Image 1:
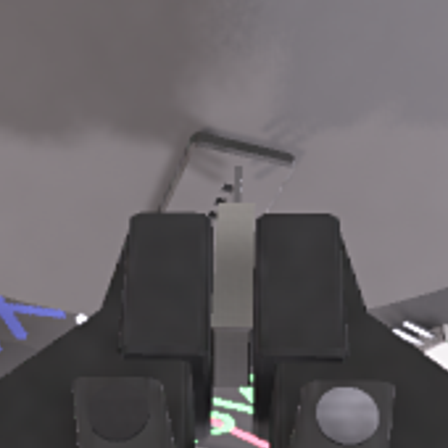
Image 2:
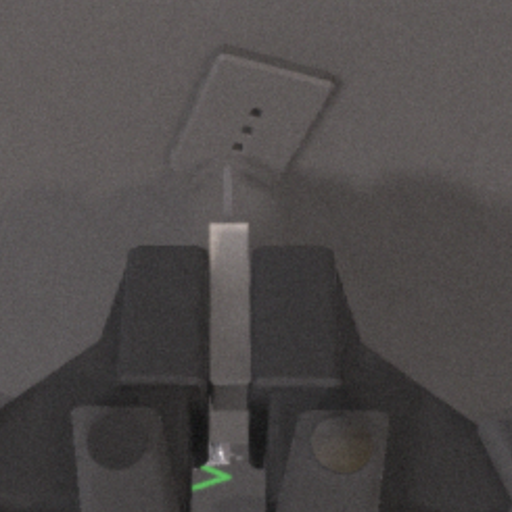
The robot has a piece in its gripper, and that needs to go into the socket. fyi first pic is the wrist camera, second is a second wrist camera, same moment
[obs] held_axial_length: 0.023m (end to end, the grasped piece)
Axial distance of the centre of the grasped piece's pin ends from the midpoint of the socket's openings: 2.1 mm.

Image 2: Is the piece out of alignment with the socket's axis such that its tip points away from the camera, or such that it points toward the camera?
Toward

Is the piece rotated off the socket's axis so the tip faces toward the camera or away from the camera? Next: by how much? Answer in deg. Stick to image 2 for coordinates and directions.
Toward, 9°

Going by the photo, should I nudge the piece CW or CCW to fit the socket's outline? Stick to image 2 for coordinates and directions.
Nudge it 19° CW.

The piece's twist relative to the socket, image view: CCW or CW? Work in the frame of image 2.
CCW

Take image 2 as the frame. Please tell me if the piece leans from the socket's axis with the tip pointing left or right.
Left

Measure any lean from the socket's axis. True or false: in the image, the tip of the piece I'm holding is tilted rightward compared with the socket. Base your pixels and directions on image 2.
False

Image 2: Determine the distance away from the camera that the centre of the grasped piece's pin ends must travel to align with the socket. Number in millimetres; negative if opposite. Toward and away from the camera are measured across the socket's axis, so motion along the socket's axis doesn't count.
-5

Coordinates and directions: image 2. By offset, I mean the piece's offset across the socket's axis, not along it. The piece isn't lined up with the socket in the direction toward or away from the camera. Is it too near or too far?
Too far
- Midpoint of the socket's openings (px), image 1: (220, 202)
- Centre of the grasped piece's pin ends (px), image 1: (238, 186)
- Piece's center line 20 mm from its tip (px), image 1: (232, 332)
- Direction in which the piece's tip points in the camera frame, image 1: [0.07, -0.72, 0.69]
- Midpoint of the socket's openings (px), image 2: (247, 131)
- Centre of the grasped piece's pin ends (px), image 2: (227, 181)
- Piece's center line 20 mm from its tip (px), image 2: (230, 365)
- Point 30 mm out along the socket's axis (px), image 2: (246, 406)
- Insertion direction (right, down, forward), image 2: [0.04, -0.84, 0.55]
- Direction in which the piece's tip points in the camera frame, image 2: [0.01, -0.91, 0.41]
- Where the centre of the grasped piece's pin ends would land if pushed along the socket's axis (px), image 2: (227, 166)
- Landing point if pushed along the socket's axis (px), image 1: (238, 171)

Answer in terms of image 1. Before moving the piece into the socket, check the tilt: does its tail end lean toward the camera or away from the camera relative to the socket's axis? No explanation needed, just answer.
Toward

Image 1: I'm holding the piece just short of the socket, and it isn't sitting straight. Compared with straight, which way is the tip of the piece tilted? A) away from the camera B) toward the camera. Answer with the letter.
A
